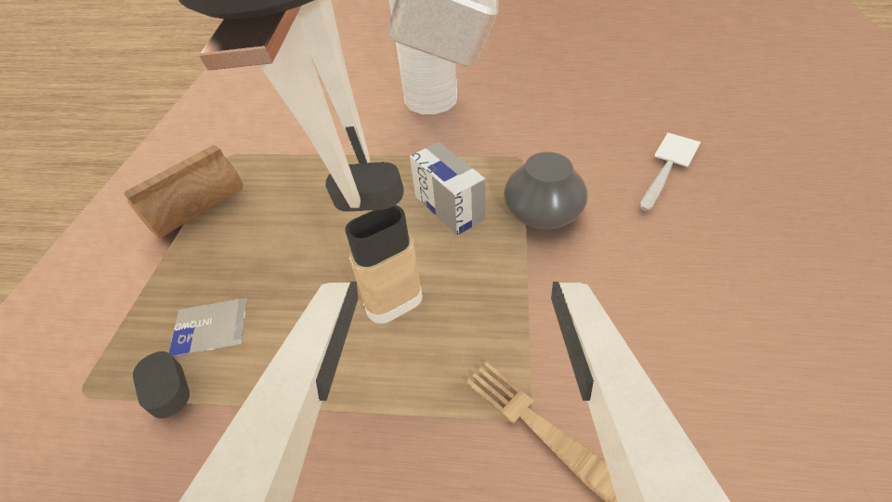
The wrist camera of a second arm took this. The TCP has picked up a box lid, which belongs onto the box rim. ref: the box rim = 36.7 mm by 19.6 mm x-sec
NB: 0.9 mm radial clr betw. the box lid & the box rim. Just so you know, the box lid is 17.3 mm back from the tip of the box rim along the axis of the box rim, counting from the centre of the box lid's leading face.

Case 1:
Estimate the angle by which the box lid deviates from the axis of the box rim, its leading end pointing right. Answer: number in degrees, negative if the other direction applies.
+5
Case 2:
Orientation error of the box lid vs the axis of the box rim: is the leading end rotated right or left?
right
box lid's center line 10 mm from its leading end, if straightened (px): (365, 182)
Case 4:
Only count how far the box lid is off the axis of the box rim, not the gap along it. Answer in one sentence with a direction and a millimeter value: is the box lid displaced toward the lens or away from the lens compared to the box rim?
It is displaced 4.2 mm away from the lens.
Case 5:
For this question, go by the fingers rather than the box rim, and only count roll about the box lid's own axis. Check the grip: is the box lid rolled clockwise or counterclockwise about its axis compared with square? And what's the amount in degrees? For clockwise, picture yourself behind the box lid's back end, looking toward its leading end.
0°
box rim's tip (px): (375, 221)
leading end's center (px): (368, 195)
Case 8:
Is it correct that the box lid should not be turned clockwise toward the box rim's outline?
Yes
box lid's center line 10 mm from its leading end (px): (363, 182)
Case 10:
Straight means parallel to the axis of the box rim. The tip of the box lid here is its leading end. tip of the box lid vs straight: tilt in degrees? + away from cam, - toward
+2°
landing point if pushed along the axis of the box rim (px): (373, 217)
